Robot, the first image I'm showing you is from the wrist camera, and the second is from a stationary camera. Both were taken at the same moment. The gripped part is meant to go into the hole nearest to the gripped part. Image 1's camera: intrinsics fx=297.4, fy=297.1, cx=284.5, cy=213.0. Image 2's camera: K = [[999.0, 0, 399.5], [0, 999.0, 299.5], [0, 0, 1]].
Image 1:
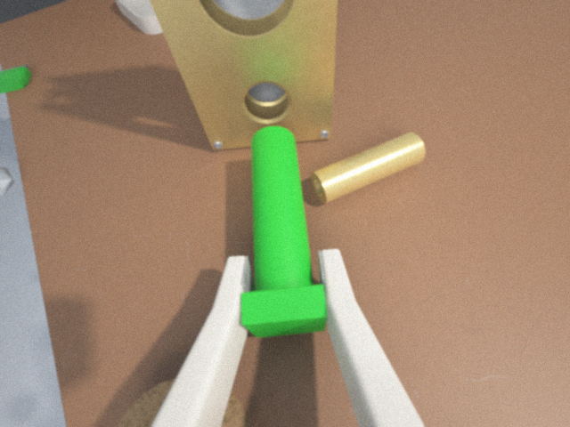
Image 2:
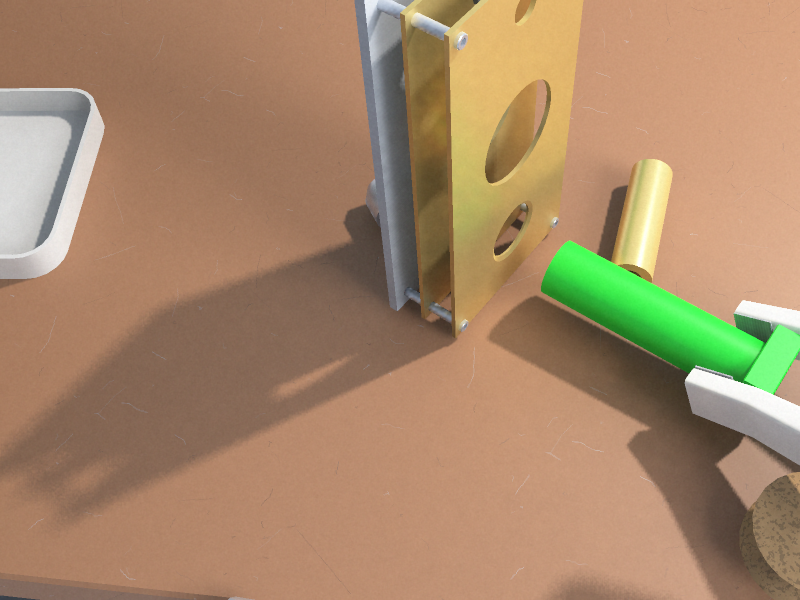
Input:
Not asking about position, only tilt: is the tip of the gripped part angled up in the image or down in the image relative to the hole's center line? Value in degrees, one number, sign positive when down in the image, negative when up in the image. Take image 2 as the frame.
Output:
+1
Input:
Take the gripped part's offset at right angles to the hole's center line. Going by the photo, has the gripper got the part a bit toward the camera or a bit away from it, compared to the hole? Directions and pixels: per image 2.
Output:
A bit away from the camera, 11.4 mm.
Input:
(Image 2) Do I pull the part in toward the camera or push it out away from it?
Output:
Pull it in toward the camera, 11.4 mm.
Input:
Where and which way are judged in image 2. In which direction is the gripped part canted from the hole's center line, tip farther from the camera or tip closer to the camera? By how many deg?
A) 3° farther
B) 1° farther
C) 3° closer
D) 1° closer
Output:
C
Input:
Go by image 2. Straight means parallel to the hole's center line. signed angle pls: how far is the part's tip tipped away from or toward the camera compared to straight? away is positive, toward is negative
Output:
-3°
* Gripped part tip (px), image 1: (273, 143)
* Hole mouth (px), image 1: (266, 103)
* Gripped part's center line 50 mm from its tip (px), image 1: (278, 207)
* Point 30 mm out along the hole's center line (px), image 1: (266, 135)
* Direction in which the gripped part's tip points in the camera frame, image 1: [-0.08, -0.85, 0.52]
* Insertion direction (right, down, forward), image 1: [-0.04, -0.84, 0.54]
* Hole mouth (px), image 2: (513, 231)
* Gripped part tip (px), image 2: (556, 266)
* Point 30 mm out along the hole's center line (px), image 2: (565, 260)
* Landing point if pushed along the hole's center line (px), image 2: (515, 243)
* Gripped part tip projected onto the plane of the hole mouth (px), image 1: (272, 118)
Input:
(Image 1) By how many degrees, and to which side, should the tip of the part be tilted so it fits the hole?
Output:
2° to the right
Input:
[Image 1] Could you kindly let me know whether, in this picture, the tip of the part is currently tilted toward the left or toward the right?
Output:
The tip is tilted toward the left.
